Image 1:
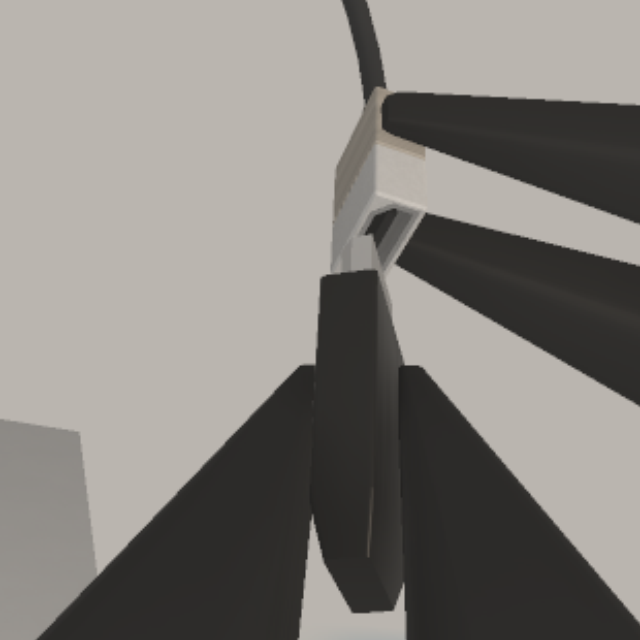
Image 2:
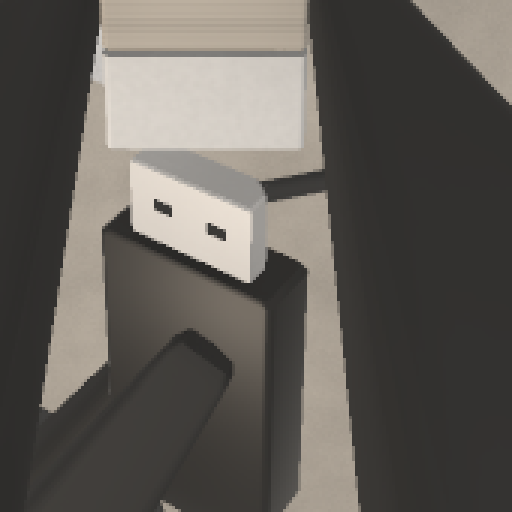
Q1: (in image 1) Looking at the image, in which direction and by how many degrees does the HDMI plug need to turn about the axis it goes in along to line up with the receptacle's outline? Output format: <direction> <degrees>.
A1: clockwise 34
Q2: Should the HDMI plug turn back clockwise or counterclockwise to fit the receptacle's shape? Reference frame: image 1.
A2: clockwise
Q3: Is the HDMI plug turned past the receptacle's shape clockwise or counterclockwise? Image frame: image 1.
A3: counterclockwise
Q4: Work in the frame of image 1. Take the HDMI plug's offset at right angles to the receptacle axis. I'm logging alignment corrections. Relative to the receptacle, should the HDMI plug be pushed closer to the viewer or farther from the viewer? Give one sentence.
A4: It should be pushed farther from the viewer.
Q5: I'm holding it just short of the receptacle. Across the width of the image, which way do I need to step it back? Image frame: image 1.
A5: To the right.
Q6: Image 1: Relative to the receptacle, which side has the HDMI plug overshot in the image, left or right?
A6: Left
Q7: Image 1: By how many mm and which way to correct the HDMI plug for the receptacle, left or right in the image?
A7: 1 mm right
